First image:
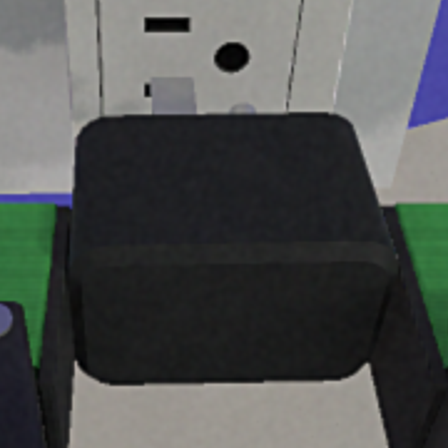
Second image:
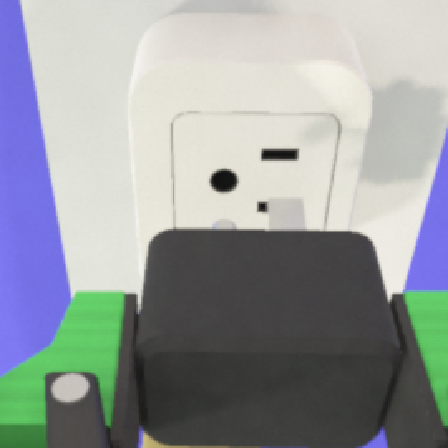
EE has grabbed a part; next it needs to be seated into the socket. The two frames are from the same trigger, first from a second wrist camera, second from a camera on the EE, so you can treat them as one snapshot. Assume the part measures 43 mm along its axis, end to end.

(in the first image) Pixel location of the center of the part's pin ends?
(203, 114)
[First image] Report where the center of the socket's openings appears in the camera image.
(197, 58)
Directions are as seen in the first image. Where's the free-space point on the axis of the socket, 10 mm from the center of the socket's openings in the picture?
(201, 92)
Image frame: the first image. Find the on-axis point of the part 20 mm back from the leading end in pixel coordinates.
(214, 199)
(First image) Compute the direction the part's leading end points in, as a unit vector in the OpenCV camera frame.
[-0.03, -0.71, 0.71]
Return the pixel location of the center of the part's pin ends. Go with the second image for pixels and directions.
(255, 227)
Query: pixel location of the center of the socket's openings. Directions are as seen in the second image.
(252, 181)
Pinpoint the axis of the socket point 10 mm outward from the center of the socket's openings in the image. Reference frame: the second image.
(253, 209)
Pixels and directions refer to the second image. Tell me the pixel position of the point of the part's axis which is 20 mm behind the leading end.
(258, 298)
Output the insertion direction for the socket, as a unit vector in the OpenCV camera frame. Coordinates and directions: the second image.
[0.02, -0.71, 0.71]
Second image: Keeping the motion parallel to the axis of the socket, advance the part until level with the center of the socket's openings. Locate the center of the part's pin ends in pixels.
(252, 181)
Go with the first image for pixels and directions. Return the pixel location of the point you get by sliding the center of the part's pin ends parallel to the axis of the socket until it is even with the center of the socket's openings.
(196, 58)
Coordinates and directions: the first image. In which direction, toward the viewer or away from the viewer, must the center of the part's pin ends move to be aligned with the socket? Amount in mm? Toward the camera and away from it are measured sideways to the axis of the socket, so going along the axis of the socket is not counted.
0.0 mm
